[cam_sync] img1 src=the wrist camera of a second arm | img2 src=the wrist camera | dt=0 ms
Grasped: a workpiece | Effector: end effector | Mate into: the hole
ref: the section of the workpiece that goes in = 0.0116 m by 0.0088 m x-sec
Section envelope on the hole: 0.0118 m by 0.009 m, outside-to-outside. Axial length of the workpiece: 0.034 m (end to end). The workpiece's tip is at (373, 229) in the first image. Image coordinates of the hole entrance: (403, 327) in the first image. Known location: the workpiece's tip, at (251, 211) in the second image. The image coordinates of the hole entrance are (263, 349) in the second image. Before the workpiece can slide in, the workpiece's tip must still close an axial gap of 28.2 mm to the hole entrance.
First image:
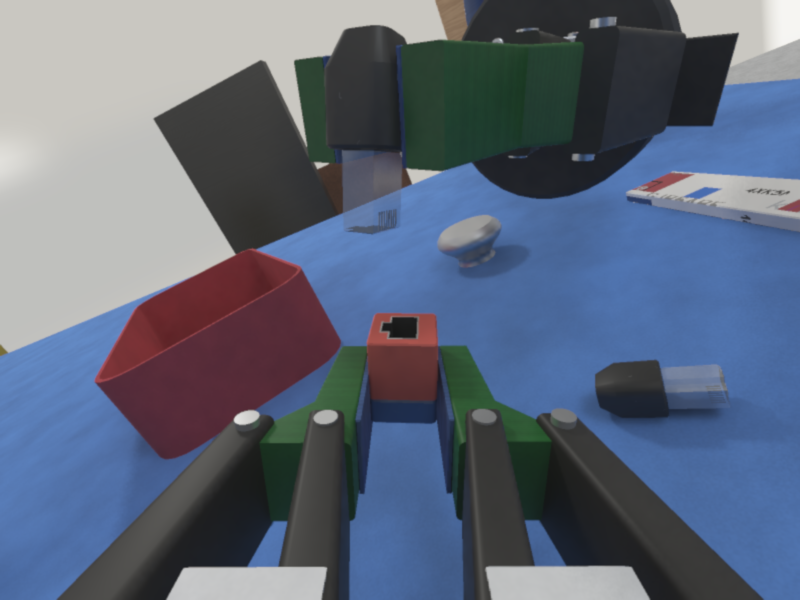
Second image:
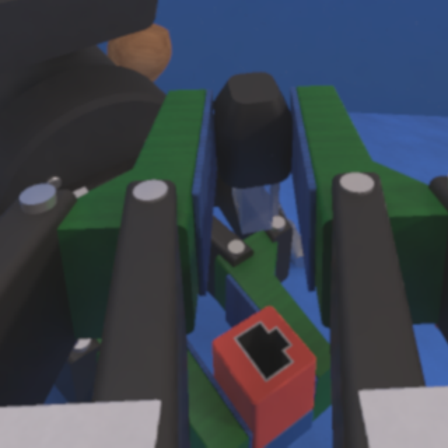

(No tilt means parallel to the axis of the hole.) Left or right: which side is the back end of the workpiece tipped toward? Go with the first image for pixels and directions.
Right
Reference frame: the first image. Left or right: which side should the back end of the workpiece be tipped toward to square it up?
Left
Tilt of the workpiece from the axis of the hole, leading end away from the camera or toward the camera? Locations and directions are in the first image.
Toward
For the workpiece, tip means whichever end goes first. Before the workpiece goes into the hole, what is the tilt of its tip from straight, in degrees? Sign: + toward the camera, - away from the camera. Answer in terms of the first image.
+5°
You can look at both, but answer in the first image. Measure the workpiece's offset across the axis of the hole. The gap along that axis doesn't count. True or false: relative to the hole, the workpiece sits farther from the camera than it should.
False
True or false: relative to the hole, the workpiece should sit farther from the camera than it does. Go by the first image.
True
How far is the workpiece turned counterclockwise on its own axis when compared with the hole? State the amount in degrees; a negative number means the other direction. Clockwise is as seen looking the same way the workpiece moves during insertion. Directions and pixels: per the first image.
-23
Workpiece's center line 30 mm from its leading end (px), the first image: (374, 61)
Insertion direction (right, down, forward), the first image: [0.02, 0.92, 0.39]
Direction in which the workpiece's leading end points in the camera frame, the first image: [-0.03, 0.95, 0.31]
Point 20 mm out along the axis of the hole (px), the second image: (263, 284)
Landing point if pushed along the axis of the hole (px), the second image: (252, 301)
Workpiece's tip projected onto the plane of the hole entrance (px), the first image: (378, 350)
